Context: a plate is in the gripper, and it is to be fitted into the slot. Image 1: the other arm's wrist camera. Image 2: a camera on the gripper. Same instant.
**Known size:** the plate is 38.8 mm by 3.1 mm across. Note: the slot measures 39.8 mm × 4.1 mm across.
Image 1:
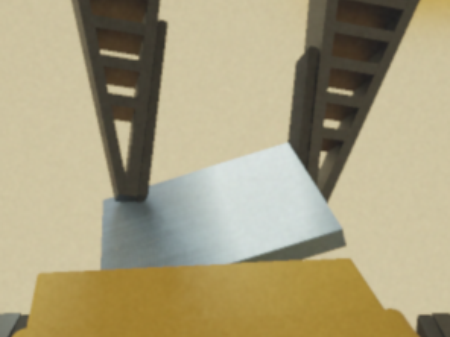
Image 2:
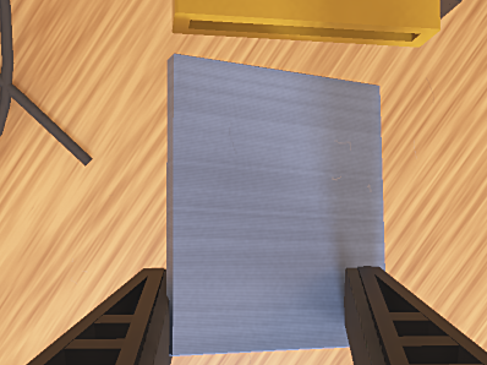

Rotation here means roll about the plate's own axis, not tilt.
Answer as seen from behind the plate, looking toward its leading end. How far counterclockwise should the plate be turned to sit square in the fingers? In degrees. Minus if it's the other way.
26
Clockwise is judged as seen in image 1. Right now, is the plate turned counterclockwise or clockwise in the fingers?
counterclockwise
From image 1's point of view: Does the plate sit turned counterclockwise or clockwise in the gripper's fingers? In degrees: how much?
26° counterclockwise
